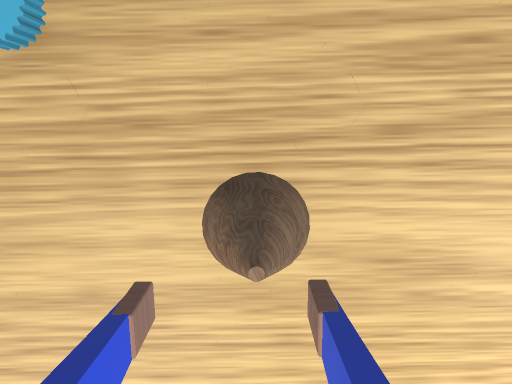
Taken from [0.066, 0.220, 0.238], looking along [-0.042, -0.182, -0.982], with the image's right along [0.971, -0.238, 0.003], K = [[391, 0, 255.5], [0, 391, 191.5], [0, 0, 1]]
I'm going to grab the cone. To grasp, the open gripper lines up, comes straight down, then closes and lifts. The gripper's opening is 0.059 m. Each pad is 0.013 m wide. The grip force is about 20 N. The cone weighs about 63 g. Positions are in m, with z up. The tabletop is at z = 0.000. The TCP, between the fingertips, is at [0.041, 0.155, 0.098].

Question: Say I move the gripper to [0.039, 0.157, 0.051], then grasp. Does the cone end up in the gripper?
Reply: Yes.
